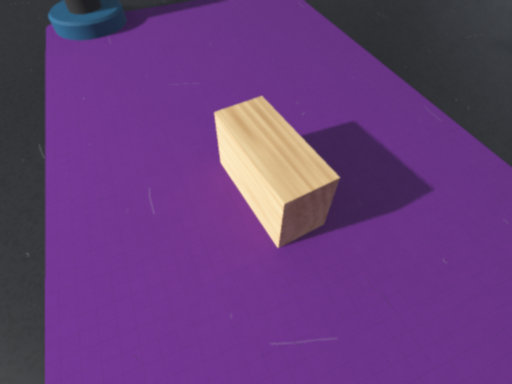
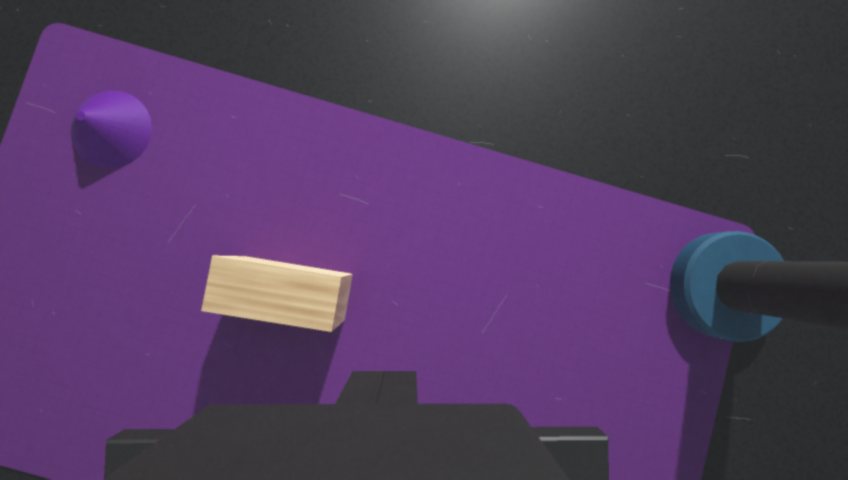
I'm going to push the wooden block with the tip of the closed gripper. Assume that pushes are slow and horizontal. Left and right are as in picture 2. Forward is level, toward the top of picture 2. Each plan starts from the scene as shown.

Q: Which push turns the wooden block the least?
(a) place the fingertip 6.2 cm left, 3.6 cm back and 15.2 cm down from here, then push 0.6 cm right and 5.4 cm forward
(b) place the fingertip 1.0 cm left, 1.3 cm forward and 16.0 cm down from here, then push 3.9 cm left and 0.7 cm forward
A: (b)
